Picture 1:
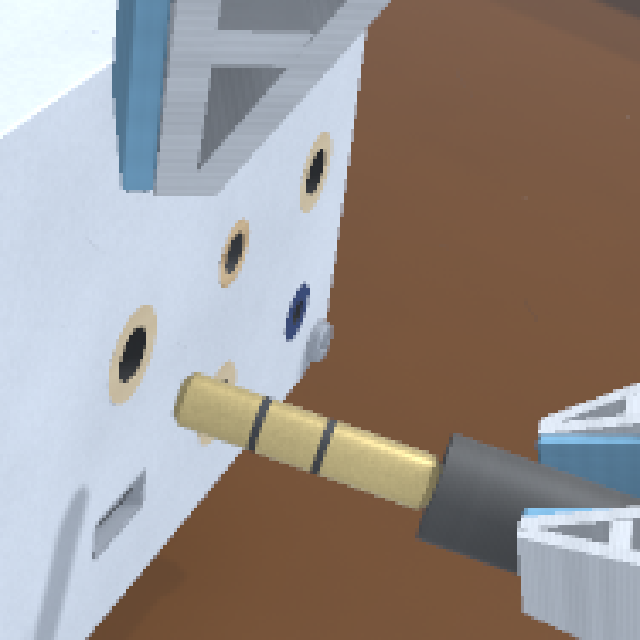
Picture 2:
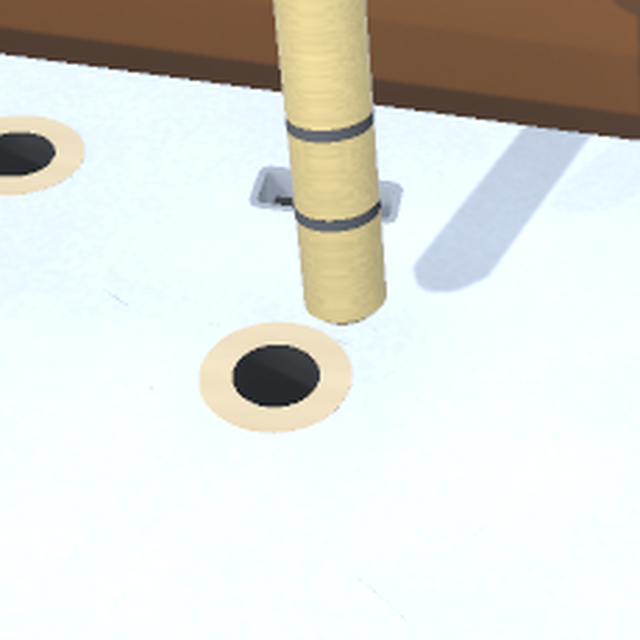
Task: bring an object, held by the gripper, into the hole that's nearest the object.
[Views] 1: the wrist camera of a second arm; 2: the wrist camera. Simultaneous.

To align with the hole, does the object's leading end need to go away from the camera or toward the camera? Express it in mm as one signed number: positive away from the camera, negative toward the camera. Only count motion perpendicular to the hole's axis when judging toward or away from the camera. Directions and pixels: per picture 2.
0.9
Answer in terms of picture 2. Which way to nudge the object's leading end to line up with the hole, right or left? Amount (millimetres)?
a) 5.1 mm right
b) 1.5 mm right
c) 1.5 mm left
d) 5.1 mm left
d
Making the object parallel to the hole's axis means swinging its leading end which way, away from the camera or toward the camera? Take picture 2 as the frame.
away
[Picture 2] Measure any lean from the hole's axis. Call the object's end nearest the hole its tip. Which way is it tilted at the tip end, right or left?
right
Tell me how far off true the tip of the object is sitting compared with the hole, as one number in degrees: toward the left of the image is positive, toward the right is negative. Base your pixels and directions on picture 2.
-8.1°
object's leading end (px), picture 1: (179, 396)
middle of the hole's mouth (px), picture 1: (132, 354)
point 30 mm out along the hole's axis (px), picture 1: (375, 435)
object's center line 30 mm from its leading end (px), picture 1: (434, 485)
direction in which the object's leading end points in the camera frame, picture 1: [-0.92, -0.33, 0.20]
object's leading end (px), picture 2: (346, 308)
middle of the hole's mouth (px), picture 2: (276, 375)
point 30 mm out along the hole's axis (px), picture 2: (294, 71)
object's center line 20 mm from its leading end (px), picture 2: (326, 79)
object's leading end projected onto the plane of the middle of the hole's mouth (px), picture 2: (339, 384)
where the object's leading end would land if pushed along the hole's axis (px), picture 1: (112, 373)
